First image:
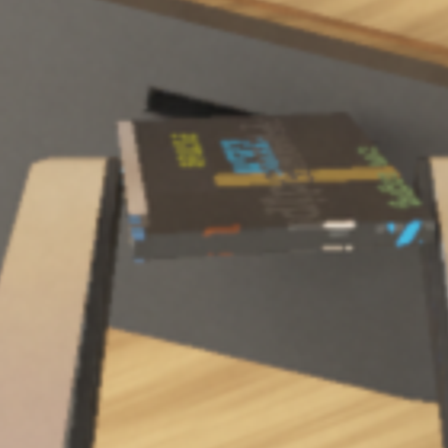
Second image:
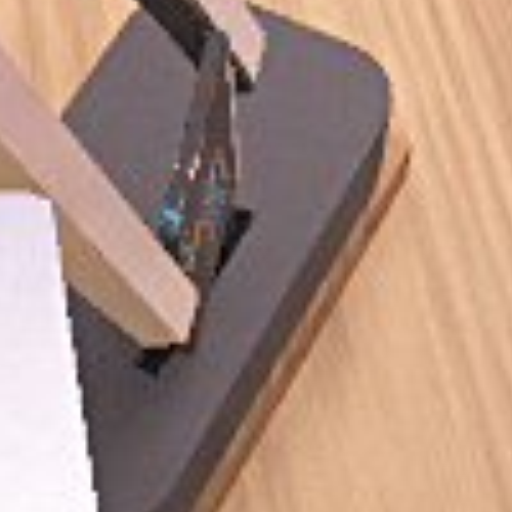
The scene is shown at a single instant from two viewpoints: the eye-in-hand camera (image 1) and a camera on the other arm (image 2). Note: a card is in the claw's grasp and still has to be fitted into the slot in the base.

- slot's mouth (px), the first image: (261, 128)
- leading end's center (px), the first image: (233, 125)
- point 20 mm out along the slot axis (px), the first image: (259, 181)
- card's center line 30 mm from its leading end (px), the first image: (282, 231)
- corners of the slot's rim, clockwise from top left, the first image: (151, 87), (376, 144), (369, 168), (145, 111)
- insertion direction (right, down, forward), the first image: [0.00, -0.17, 0.99]
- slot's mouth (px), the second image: (196, 288)
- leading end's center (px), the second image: (208, 259)
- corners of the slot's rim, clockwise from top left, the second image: (233, 205), (254, 215), (156, 375), (135, 365)
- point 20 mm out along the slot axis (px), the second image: (202, 189)
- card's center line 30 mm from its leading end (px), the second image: (195, 139)
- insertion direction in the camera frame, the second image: [0.08, 0.64, 0.77]
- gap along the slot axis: 2.1 mm
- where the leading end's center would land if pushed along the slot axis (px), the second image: (208, 269)
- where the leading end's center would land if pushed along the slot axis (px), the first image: (234, 121)

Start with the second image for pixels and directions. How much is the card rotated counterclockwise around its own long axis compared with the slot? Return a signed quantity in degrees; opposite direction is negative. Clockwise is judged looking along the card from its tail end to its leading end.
+14.5

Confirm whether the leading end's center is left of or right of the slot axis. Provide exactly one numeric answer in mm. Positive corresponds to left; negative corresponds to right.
-1.2

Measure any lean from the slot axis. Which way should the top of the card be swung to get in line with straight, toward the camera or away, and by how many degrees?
Away from the camera, 8.5°

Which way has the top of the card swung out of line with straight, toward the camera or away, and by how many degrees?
Toward the camera, 8.5°

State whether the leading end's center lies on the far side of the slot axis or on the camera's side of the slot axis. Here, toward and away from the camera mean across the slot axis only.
far side

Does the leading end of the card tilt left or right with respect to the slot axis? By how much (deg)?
right, 4.2 degrees

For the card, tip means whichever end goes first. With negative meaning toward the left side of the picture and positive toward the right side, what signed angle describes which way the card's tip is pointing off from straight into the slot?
+4.2°

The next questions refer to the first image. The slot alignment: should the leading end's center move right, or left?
right

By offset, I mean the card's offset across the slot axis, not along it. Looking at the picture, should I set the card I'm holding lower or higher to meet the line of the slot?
lower

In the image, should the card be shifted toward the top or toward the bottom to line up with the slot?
Toward the bottom
